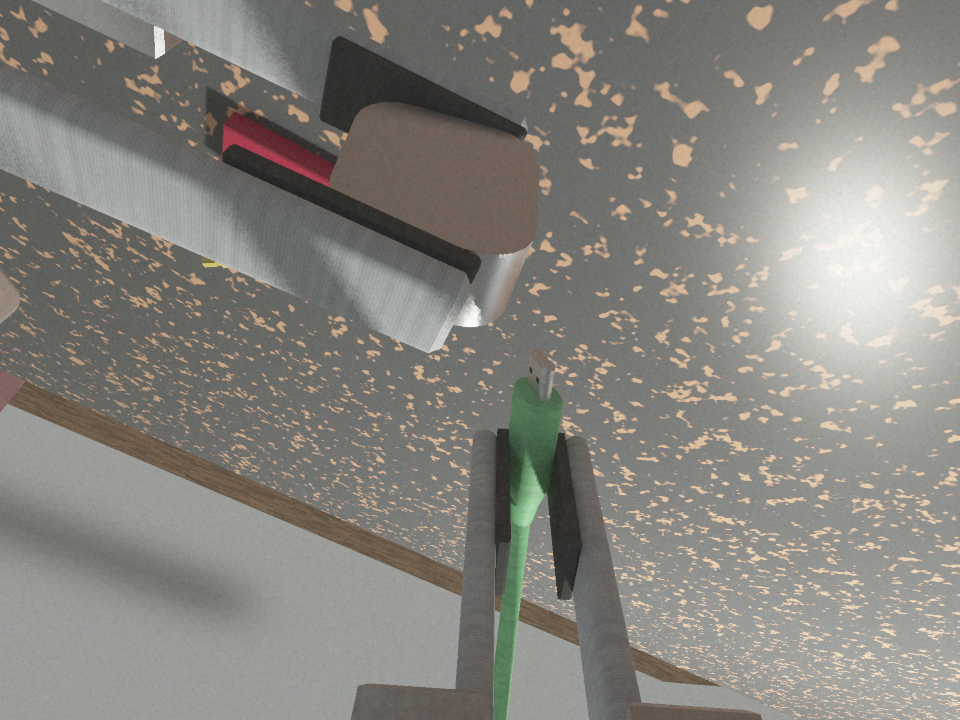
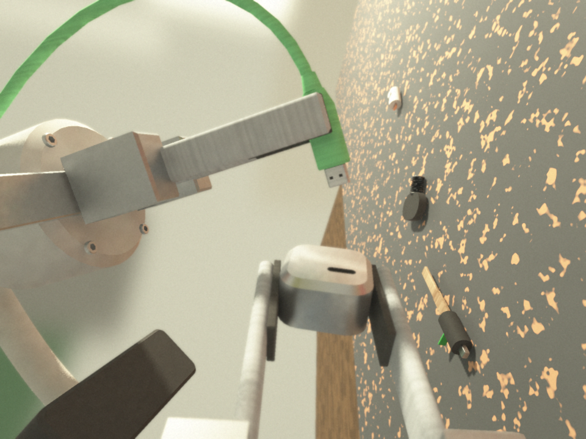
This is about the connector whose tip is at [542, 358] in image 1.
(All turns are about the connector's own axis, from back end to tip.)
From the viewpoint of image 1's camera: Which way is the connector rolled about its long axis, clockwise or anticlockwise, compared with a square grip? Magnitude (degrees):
Anticlockwise, 17.7°

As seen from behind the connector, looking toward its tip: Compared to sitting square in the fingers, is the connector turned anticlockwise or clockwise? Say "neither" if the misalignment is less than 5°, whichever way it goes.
Clockwise

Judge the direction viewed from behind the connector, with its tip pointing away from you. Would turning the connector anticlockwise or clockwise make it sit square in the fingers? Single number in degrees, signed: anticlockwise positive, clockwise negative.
17.7
